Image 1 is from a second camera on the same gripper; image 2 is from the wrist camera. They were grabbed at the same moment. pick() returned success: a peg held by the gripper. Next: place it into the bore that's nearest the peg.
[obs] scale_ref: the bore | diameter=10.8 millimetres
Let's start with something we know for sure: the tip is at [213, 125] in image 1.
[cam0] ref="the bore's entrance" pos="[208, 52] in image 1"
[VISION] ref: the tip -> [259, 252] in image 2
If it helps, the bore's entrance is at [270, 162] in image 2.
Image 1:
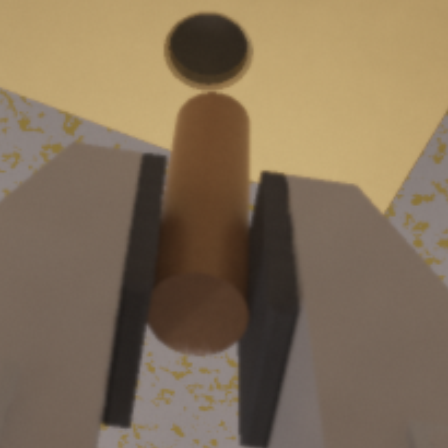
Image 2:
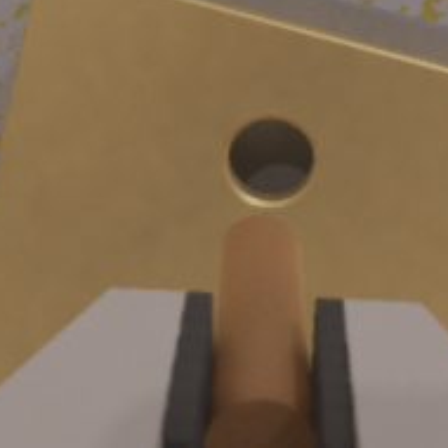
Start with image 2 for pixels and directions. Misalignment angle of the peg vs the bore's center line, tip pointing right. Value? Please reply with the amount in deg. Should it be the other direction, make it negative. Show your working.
Tip at [259, 252]
30 mm back along its center line: [260, 425]
If it were straight, that would be at [255, 406]
The difference has a component of 4.9 px right
At about 12.79 px/mm, that's 4.9 / 12.79 = 0.4 mm
Its rear end leans asin(0.4 / 30) = 1° that way, so its tip points left
Answer: -1
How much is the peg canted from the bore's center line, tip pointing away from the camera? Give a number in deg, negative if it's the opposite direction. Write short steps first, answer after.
If it were straight, the peg would be seen about 23° from end-on
It's seen about 27° from end-on
Its rear end leans 27 - 23 = 4° farther from the camera, so its tip points closer to the camera
Answer: -4
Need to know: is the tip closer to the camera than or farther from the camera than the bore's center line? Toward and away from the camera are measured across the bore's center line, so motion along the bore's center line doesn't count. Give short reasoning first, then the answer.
Image 2: tip at [259, 252], bore at [270, 162]
Image 1: tip at [213, 125], bore at [208, 52]
Let g be the gap along the axis, d the offset away from image 2's camera, and s the offset to the right in image 2
s ≈ -1.2 mm
In image 2 it looks 9.4 mm out along the axis: 0.32 g + 0.95 d + 0.01 s = 9.4
In image 1 it looks 8.3 mm out along the axis: 0.46 g - 0.88 d - 0.04 s = 8.3
Solving: g = 22.4 mm, d = 2.4 mm
Answer: farther
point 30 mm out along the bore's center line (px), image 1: [196, 181]
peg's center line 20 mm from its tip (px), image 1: [204, 227]
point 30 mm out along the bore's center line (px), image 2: [271, 260]
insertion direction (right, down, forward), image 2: [0.05, -0.30, 0.95]
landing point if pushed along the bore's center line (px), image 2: [261, 180]
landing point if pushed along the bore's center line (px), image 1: [219, 37]
